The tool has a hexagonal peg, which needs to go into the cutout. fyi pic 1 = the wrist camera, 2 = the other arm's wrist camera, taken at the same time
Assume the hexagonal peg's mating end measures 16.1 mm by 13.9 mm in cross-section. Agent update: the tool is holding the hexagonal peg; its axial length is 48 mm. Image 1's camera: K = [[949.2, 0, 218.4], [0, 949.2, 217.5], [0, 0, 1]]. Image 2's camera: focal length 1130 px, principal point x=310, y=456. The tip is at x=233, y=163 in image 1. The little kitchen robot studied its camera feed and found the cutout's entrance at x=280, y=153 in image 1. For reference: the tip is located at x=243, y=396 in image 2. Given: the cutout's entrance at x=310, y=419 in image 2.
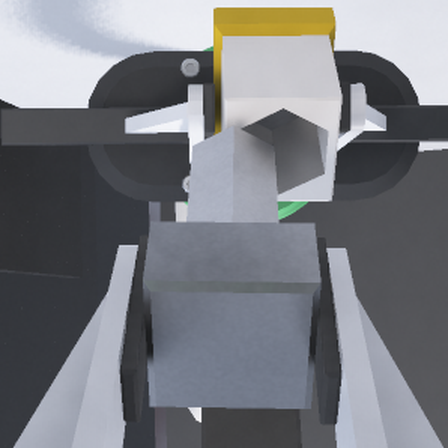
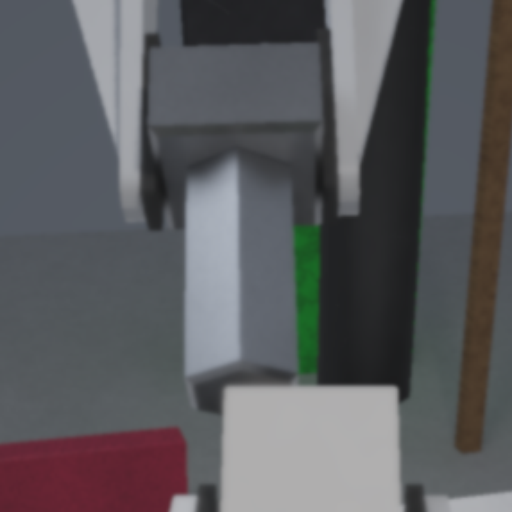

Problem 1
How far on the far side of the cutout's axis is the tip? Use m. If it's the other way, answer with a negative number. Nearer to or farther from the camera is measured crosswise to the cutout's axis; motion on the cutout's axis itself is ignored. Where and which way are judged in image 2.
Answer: 0.0004
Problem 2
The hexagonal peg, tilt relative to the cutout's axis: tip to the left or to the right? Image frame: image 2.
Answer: Right
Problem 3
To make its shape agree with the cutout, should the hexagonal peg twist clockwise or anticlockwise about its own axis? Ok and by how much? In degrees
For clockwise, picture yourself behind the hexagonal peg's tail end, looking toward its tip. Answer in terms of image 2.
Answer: 0°
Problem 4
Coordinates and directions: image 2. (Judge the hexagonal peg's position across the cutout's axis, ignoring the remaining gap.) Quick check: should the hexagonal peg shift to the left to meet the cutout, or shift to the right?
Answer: It should shift to the right.
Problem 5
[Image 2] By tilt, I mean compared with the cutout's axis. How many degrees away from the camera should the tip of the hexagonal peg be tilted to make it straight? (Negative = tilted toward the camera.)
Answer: 5°
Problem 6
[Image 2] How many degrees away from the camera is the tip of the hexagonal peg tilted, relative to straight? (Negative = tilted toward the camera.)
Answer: -5°
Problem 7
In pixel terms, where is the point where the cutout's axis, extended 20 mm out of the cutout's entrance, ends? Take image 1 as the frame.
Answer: x=289, y=225
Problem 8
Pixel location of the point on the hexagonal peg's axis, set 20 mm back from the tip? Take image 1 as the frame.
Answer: x=232, y=230
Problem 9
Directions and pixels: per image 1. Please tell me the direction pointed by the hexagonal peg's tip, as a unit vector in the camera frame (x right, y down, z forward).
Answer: [0.02, -0.57, 0.82]
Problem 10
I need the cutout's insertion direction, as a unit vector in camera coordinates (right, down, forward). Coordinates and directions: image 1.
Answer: [-0.02, -0.64, 0.77]
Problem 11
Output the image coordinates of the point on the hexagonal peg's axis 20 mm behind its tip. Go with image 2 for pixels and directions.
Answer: x=241, y=261
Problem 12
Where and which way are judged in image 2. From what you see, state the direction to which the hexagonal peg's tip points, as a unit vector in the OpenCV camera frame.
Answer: [0.04, 0.92, -0.40]
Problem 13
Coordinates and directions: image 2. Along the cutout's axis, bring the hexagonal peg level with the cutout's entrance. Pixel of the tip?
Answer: x=242, y=420
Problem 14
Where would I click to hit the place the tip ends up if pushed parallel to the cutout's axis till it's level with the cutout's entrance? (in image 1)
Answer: x=232, y=152
